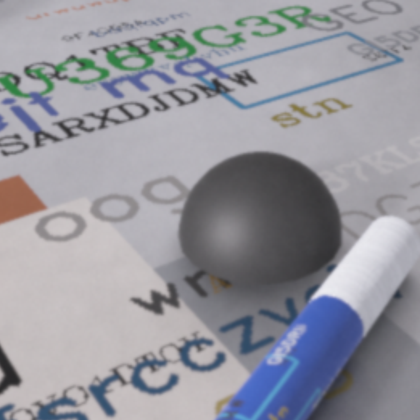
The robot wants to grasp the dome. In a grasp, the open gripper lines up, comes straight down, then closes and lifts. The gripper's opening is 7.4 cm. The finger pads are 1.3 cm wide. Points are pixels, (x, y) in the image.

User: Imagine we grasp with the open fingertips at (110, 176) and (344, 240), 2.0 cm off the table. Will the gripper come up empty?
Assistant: Yes.
